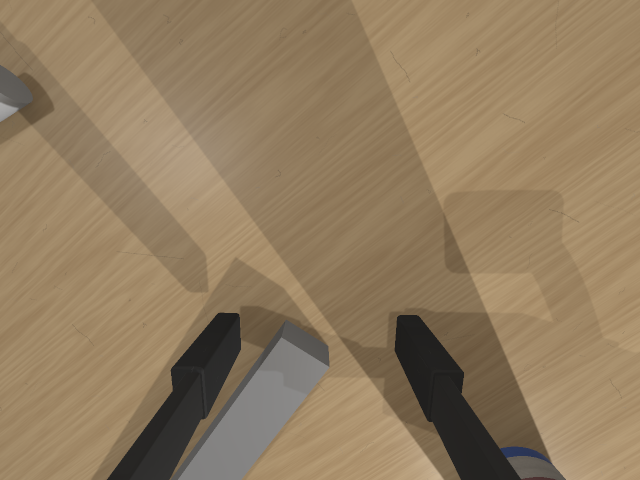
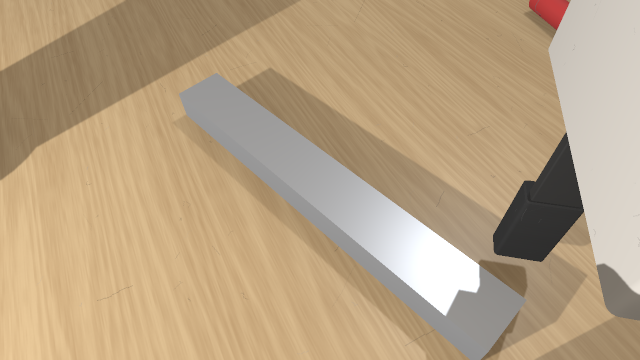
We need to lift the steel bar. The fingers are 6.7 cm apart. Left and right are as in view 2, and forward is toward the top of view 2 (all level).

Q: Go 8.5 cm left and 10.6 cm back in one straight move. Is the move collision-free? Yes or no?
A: No
